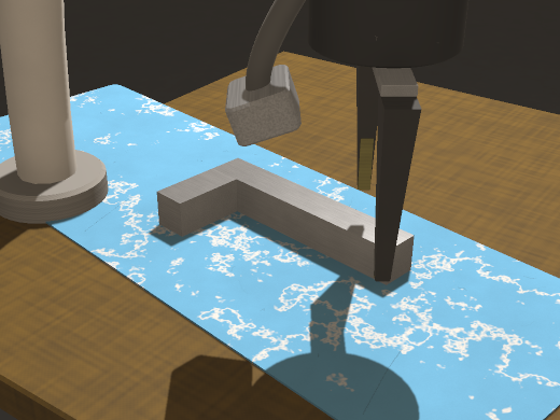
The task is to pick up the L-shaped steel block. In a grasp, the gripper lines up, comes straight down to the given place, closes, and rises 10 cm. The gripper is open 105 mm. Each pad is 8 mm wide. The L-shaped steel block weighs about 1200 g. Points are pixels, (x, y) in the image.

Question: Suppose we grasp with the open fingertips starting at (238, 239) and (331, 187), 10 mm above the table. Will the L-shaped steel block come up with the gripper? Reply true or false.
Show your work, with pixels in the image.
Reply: Way in: clear.
The fingers overlap it by 17 mm from their tips.
Width at the pads: 26 mm
Once gripped, the pads press on it head-on.
Weight: about 1200 g
Center of mass: (279, 212), 9 mm horizontally from the middle of where it's gripped
The pads can hold that.
Answer: true
